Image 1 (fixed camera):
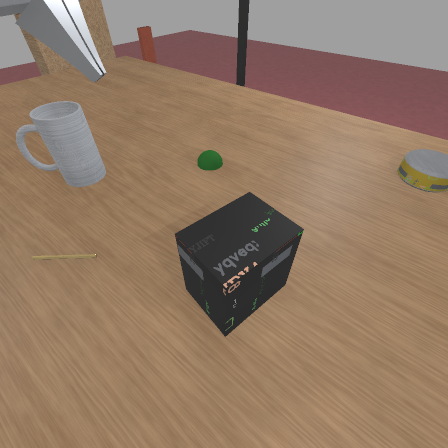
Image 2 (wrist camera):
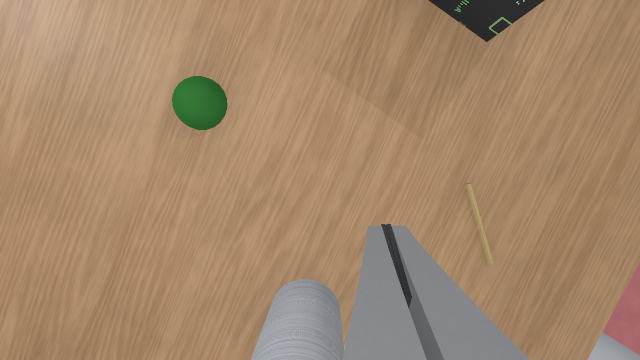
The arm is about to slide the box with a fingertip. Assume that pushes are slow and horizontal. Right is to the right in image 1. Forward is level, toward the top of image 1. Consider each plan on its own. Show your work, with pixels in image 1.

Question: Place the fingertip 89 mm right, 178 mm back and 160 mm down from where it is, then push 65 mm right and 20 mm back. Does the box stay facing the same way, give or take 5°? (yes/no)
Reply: Center of mass: [237, 262]
Path: [180, 300] to [243, 318]
Looking along the push, its line passes 40 mm right of the center of mass.
Pushing on the right turns it counterclockwise.
Answer: no

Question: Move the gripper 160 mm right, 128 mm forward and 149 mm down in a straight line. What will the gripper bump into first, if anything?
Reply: Path of the gripper's tip: [100, 78] to [237, 145]
Height above the table: 174 mm to 25 mm
Nothing is in the way.
Answer: Nothing
